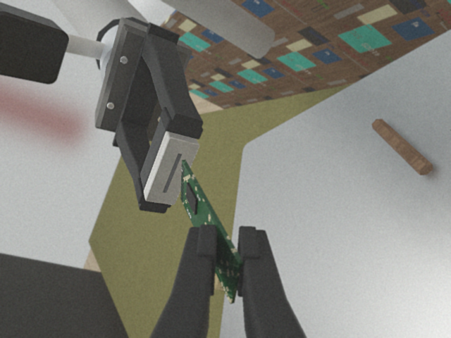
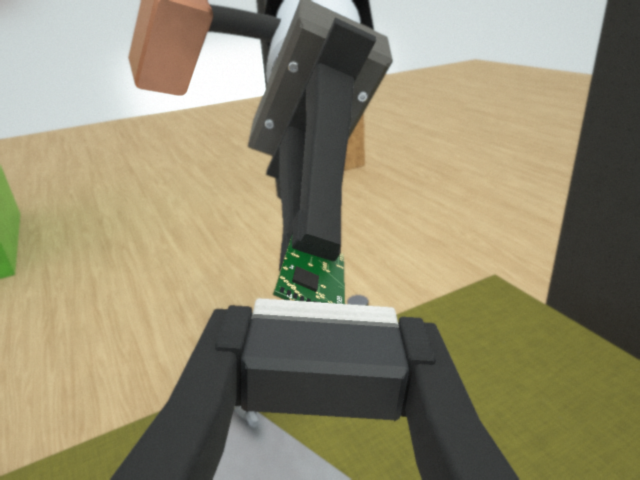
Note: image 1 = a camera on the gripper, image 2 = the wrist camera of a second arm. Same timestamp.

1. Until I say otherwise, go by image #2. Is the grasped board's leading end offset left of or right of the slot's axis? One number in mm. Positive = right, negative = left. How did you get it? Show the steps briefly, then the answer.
Tip at x=309, y=308, slot at x=323, y=326
Gap along the axis ≈ 10.4 mm
Pushed straight in, it lands at x=307, y=330
Its miss has a component of 15.6 px left
Scale that way ≈ 3.94 px/mm
Offset = 15.6 / 3.94 = 4.0 mm
=> -4.0
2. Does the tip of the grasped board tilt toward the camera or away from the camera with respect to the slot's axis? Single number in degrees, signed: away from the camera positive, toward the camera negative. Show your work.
Tip at x=309, y=308
30 mm back along its center line: x=314, y=268
If it were straight, that would be at x=312, y=258
The difference has a component of 9.7 px away from the camera
At about 2.66 px/mm, that's 9.7 / 2.66 = 3.6 mm
Its tail end leans asin(3.6 / 30) = 7° that way, so its tip points toward the camera
=> -7
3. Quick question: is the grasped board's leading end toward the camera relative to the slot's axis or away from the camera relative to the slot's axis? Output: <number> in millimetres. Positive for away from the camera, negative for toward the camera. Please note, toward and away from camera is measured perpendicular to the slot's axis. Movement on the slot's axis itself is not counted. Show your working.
Image #2: tip at x=309, y=308, slot at x=323, y=326
Image #1: tip at x=182, y=179, slot at x=172, y=173
Let g be the gap along the axis, d the offset away from image #2's camera, and s the offset to the right in image #2
s ≈ -4.0 mm
In image #2 it looks 5.0 mm out along the axis: 0.58 g - 0.81 d - 0.02 s = 5.0
In image #1 it looks 4.0 mm out along the axis: 0.57 g + 0.5 d + 0.65 s = 4.0
Solving: g = 10.4 mm, d = 1.4 mm
=> 1.4
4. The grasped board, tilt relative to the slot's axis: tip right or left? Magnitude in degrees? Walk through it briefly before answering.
Tip at x=309, y=308
30 mm back along its center line: x=314, y=268
If it were straight, that would be at x=312, y=258
The difference has a component of 2.9 px right
At about 3.0 px/mm, that's 2.9 / 3.0 = 1.0 mm
Its tail end leans asin(1.0 / 30) = 2° that way, so its tip points left
=> left, 2 degrees
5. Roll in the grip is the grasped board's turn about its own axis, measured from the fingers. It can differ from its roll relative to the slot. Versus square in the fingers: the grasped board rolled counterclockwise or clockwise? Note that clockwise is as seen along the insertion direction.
clockwise
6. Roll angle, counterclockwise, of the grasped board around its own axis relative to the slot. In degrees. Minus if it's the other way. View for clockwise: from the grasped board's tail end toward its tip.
20
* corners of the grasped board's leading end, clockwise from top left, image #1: x=181, y=159, x=185, y=159, x=183, y=198, x=180, y=198
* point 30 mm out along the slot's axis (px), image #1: x=186, y=215
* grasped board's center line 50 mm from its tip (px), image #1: x=230, y=272
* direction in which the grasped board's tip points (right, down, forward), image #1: [-0.40, -0.57, 0.71]
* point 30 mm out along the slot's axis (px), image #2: x=324, y=270
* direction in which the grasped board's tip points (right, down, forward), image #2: [-0.04, 0.31, -0.95]
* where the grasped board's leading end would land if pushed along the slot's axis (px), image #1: x=177, y=167
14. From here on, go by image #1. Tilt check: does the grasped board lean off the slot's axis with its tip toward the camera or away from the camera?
toward
